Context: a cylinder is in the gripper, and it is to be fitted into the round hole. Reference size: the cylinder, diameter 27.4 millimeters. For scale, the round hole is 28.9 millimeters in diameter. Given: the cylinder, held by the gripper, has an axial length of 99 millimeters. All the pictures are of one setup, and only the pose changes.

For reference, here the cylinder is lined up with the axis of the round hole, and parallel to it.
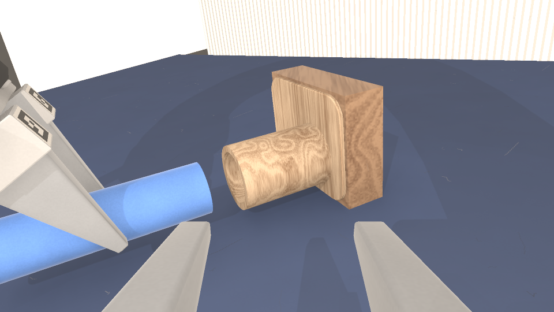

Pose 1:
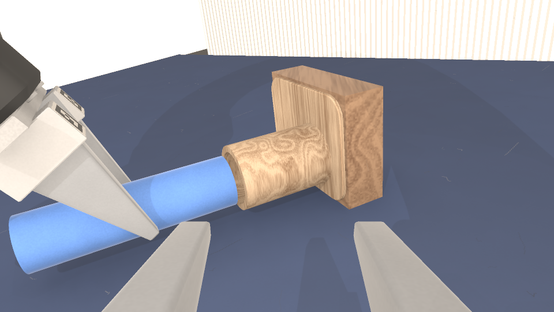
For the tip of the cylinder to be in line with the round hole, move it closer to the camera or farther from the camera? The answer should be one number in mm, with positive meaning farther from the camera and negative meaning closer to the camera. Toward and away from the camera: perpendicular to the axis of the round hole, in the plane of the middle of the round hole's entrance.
-3.8
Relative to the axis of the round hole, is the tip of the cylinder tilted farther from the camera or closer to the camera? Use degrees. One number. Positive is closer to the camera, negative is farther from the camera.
0
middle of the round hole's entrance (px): x=234, y=178
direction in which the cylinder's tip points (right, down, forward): [0.89, -0.27, 0.36]

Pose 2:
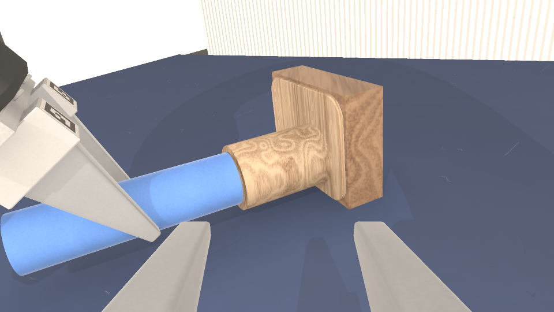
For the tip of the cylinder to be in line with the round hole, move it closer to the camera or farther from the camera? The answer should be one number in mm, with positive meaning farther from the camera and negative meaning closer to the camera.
+7.7
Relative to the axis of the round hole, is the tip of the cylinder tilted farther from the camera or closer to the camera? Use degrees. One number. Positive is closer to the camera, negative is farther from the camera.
+1
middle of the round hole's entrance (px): x=234, y=178
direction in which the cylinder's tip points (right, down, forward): [0.90, -0.27, 0.35]

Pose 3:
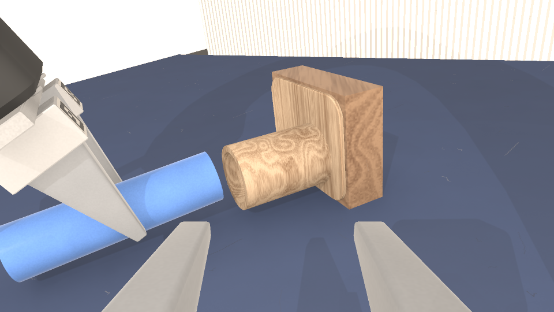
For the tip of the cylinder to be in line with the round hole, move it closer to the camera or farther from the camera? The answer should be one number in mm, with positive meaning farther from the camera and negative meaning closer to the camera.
-4.9
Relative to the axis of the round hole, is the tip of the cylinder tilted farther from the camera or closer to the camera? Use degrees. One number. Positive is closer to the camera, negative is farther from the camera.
+3
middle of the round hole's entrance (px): x=234, y=178
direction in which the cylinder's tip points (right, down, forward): [0.88, -0.35, 0.32]
